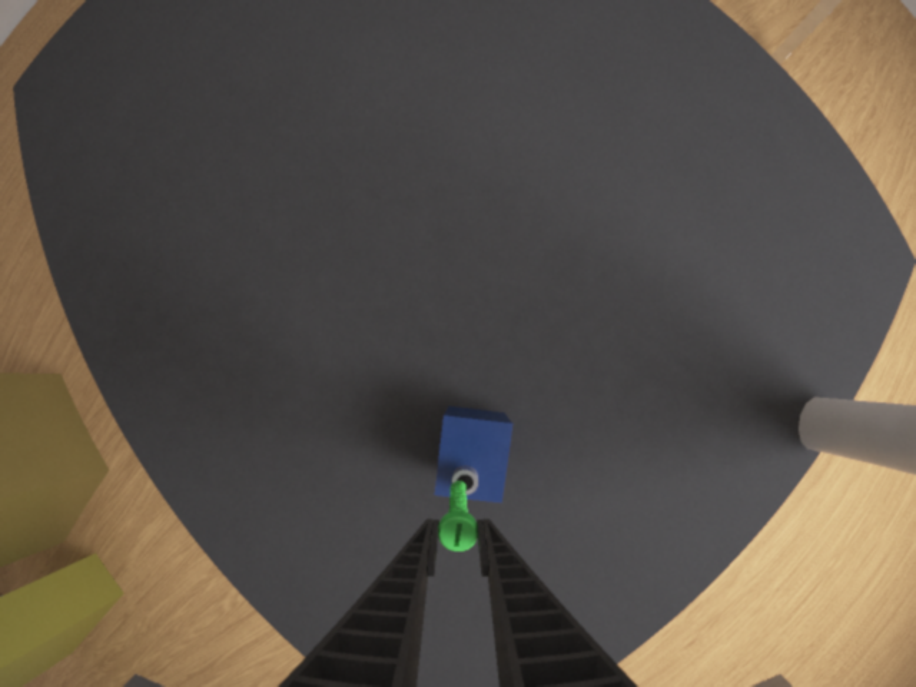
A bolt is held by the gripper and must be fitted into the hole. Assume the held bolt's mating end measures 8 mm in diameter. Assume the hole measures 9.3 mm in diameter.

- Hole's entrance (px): [465, 482]
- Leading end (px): [457, 487]
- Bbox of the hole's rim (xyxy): [456, 474, 473, 490]
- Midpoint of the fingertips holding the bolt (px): [458, 524]
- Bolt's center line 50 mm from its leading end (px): [457, 529]
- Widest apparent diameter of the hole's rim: 18 px
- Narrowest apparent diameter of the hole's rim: 17 px
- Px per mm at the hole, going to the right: 1.9
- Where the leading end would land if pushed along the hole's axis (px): [458, 483]
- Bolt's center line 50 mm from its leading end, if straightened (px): [454, 523]

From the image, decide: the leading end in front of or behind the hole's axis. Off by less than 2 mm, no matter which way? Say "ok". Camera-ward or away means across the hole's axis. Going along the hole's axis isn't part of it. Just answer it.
ok

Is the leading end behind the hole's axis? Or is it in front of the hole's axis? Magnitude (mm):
Behind, 0.5 mm

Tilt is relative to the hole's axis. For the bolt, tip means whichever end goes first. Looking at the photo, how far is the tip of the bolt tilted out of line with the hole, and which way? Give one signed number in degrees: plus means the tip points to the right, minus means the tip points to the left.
-1.8°

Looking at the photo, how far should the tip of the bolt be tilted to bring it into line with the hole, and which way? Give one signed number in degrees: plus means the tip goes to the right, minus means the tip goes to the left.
1.8°

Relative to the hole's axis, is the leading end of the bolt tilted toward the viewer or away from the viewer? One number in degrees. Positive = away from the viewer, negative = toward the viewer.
-3.0
